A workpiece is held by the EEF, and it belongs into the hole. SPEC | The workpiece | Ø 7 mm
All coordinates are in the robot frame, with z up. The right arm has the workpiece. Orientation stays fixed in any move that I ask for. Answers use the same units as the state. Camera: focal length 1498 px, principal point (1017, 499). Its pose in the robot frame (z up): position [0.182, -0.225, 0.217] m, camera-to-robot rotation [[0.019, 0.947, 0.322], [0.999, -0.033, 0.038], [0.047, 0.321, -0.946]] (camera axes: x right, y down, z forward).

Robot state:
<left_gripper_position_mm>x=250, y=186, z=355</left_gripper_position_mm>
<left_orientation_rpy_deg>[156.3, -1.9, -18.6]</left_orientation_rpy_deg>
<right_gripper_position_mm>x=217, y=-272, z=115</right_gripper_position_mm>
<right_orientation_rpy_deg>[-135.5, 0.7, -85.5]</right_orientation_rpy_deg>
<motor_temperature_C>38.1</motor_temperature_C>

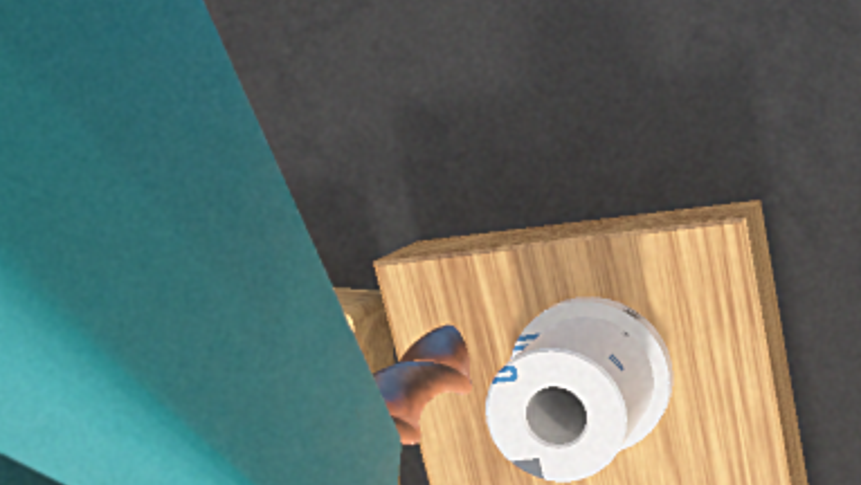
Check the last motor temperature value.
38.1 C
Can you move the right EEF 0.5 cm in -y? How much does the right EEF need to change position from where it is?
x=0, y=-5, z=0
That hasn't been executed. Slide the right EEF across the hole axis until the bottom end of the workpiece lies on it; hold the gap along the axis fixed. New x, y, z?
x=231, y=-270, z=115
